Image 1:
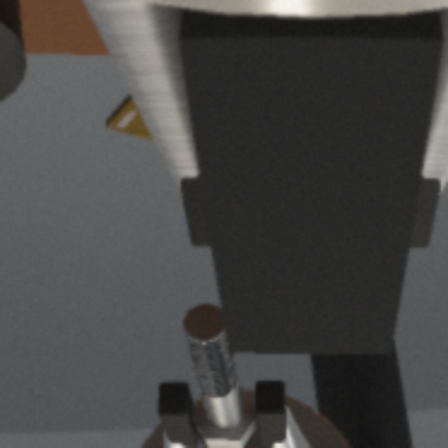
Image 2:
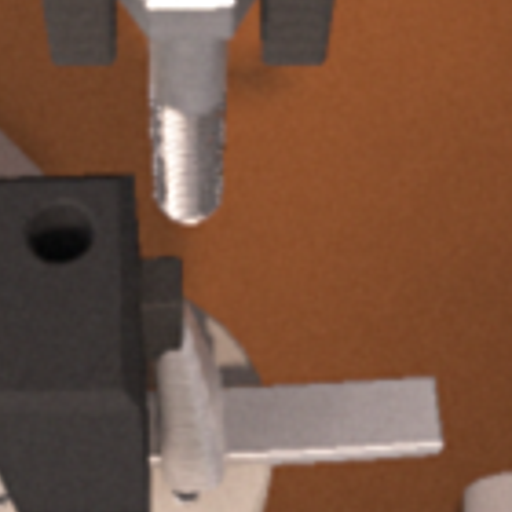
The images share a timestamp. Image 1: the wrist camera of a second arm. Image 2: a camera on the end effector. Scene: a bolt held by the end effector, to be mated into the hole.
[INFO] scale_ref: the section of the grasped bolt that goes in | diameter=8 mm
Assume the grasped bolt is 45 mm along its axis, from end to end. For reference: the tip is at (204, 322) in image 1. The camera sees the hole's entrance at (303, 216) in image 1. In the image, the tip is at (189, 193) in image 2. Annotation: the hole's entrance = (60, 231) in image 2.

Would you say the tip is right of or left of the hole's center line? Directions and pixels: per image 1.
Left

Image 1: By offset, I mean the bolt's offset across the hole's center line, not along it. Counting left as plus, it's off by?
17.8 mm

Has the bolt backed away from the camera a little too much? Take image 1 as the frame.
No

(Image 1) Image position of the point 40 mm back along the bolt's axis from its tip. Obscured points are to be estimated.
(225, 414)

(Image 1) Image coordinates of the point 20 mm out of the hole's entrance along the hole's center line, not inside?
(304, 285)

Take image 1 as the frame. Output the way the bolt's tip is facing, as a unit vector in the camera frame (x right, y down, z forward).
[0.01, -0.57, -0.82]

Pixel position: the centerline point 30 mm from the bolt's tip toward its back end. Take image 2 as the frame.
(188, 43)

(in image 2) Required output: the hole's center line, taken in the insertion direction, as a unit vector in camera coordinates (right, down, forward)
[-0.01, 0.57, 0.82]

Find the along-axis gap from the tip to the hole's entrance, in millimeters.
21.3 mm

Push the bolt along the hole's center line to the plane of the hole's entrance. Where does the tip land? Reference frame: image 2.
(189, 272)

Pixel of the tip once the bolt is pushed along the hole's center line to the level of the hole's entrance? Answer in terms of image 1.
(190, 252)

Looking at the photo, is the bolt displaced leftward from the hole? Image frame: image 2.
No

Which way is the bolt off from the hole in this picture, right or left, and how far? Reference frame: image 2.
Right, 16.5 mm
